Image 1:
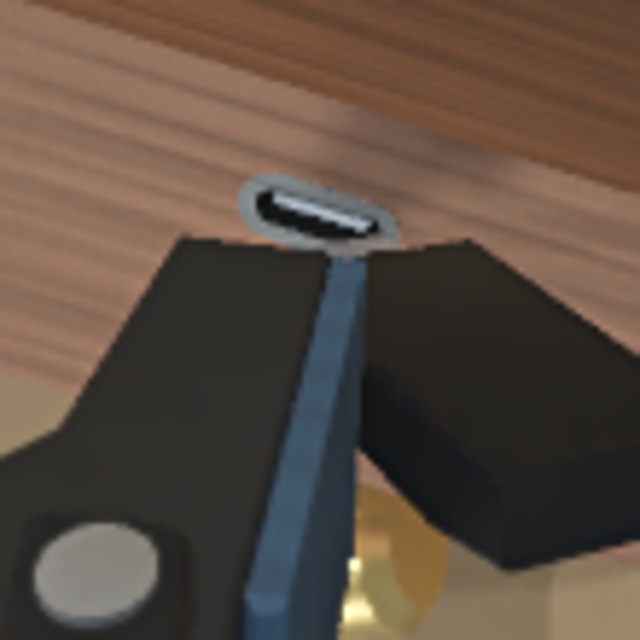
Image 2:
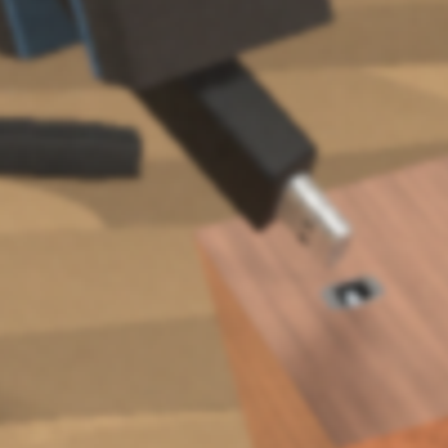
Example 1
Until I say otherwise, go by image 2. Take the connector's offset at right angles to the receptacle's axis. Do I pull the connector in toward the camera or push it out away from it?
Pull it in toward the camera, 1.6 mm.
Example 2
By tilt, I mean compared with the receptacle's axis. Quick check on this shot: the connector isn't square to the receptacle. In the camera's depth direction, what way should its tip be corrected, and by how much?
Away from the camera, 24°
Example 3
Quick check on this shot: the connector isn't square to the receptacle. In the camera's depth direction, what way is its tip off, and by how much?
Toward the camera, 24°
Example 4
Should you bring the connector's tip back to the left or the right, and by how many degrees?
The left, 26°
